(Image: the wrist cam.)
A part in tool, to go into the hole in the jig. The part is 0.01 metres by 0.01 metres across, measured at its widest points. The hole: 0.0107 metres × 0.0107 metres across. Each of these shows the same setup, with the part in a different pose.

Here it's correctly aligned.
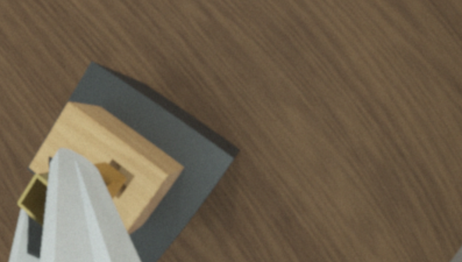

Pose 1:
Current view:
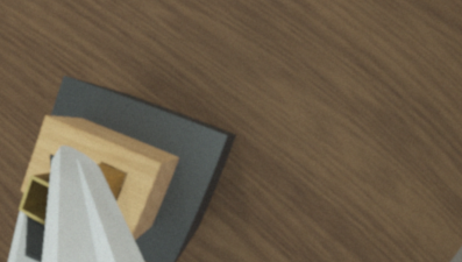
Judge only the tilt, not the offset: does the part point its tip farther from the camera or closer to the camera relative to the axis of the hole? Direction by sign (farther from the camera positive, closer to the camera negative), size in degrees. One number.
0

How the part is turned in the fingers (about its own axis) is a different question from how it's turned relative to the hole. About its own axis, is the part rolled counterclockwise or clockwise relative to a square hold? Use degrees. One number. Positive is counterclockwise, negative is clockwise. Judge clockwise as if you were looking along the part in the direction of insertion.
+14

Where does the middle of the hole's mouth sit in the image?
(109, 181)

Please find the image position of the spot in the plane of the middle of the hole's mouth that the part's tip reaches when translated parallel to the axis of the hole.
(108, 180)

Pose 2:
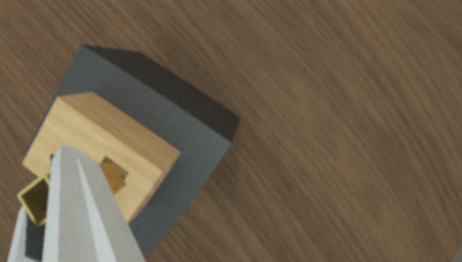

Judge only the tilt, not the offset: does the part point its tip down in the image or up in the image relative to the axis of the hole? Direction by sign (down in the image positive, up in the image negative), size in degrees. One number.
+8

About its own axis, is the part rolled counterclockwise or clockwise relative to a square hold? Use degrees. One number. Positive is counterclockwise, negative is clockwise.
-18

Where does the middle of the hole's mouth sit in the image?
(109, 175)

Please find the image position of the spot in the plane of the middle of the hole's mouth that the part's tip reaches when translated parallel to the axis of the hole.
(112, 177)
